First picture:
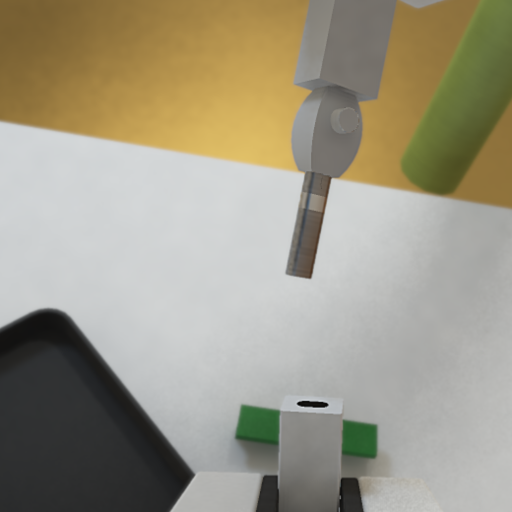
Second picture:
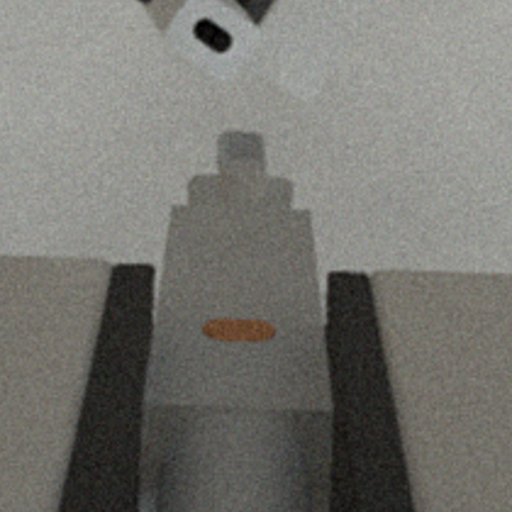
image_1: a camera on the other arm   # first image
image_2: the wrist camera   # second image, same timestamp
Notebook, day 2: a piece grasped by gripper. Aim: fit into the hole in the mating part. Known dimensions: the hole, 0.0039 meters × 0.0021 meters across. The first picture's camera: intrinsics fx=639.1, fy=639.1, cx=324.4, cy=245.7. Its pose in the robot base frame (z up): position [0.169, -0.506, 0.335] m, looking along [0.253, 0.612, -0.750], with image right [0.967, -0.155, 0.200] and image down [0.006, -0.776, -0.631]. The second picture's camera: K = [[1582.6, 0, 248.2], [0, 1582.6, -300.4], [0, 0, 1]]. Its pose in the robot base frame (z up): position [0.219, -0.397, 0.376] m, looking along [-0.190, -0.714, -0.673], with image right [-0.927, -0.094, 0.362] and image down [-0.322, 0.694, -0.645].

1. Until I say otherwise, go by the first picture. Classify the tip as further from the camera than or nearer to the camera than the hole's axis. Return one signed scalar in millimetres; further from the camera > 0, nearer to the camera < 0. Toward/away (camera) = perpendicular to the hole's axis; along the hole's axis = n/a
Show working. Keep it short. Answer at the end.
The first picture: tip at (298, 276), hole at (312, 404)
The second picture: tip at (241, 142), hole at (212, 35)
Let g be the gap along the axis, d the offset away from the first picture's camera, and s the offset to the right in the first picture
s ≈ -2.2 mm
In the first picture it looks 15.3 mm out along the axis: 0.94 g + 0.34 d + 0.01 s = 15.3
In the second picture it looks -3.0 mm across the axis (right is positive): -0.92 d - 0.38 s = -3.0
Solving: g = 14.8 mm, d = 4.2 mm
So: 4.2

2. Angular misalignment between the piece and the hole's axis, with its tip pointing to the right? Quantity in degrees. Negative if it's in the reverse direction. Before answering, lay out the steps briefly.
Tip at (298, 276)
30 mm back along its center line: (345, 40)
If it were straight, that would be at (305, 28)
The difference has a component of 40.3 px to the right
At about 8.21 px/mm, that's 40.3 / 8.21 = 4.9 mm
Its tail end leans asin(4.9 / 30) = 9° that way, so its tip points to the left
So: -9

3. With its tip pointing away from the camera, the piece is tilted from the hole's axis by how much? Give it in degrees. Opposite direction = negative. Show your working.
If it were straight, the piece would be seen about 81° from end-on
It's seen about 87° from end-on
Its tail end leans 87 - 81 = 6° further from the camera, so its tip points nearer to the camera
So: -6

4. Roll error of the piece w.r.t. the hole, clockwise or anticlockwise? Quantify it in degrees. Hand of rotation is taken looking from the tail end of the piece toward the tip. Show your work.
Across its tip, its midline runs from (285, 274) to (310, 278)
Matched to the hole, that would run from (284, 273) to (312, 279)
So it's rolled about 35° anticlockwise
So: 35° anticlockwise

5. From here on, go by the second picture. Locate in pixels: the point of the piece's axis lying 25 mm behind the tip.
(238, 268)

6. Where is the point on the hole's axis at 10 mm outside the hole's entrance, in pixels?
(234, 65)

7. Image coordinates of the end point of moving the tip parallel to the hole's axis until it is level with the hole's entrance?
(208, 90)

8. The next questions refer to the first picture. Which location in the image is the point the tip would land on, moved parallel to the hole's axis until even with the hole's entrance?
(295, 392)

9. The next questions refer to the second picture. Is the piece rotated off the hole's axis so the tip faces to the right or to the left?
right

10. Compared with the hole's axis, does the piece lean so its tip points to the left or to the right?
right
